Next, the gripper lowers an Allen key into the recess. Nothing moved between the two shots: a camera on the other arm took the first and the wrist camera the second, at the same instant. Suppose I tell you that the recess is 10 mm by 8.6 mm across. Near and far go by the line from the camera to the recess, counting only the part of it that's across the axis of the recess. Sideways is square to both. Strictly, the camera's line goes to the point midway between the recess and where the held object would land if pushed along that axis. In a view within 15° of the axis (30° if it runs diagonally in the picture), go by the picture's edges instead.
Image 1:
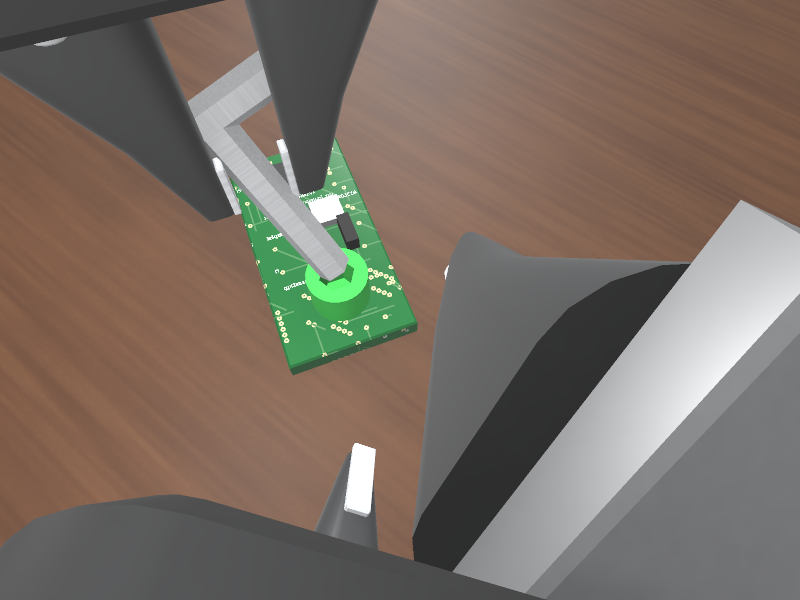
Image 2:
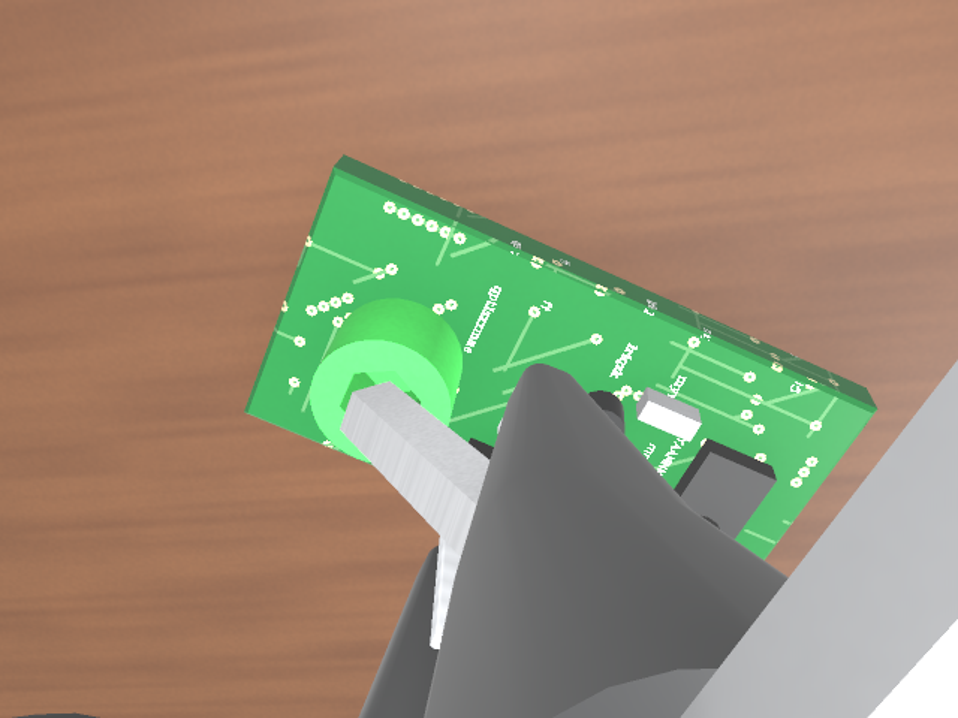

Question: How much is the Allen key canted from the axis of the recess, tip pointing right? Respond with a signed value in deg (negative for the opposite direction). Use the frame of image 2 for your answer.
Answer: -25.2

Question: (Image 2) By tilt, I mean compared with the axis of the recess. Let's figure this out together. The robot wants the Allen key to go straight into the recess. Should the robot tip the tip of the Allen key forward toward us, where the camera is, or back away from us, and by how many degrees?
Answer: Forward toward us, 21.8 degrees.

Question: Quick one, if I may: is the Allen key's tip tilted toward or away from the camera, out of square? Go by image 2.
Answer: Away
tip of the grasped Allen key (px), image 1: [335, 269]
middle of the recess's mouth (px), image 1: [336, 274]
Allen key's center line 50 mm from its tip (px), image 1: [200, 112]
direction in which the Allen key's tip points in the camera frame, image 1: [0.47, 0.60, 0.64]
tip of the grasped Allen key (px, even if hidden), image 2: [375, 416]
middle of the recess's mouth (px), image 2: [380, 404]
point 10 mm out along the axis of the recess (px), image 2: [362, 449]
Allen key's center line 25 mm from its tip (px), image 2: [465, 499]
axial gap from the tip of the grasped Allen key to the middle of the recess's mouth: 2.8 mm
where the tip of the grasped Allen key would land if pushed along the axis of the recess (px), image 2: [380, 404]
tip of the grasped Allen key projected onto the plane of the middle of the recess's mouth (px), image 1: [336, 274]
